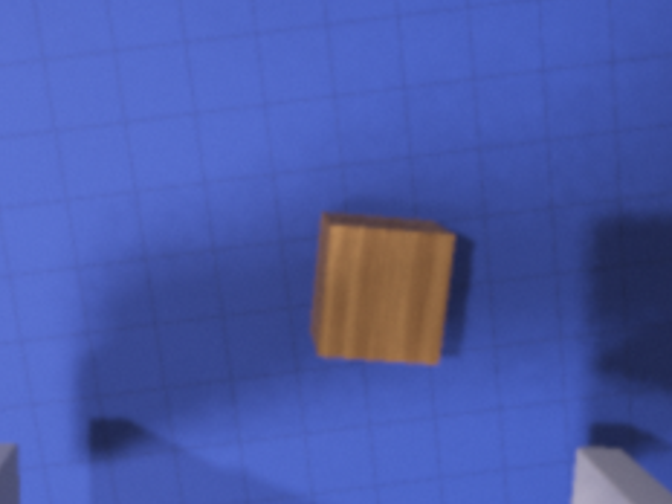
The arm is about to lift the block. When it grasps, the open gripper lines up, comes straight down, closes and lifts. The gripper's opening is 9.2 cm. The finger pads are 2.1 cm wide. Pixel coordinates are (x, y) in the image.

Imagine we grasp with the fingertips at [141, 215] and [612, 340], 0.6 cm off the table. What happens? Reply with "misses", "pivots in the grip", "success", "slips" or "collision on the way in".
success
